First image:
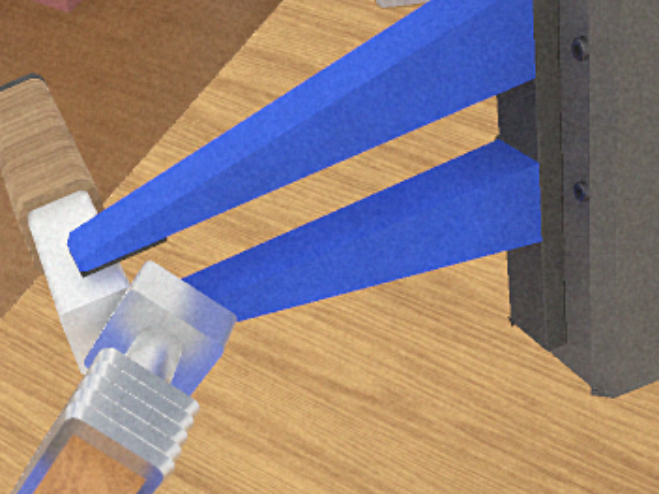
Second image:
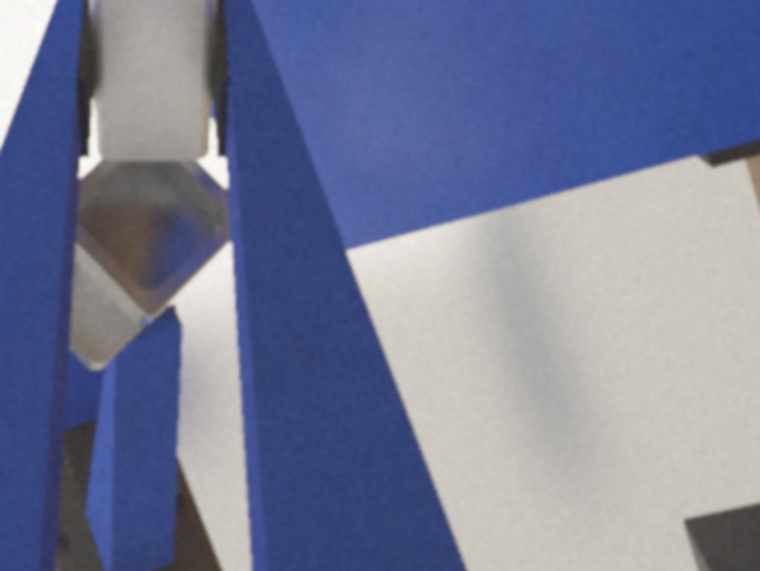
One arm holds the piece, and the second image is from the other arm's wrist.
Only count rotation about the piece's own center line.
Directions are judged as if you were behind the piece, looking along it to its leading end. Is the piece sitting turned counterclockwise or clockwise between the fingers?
clockwise
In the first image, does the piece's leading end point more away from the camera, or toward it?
away
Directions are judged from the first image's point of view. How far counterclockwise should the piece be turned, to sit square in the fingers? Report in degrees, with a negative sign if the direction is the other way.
25
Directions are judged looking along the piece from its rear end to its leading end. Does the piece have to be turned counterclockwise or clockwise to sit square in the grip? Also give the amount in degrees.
counterclockwise, 25 degrees
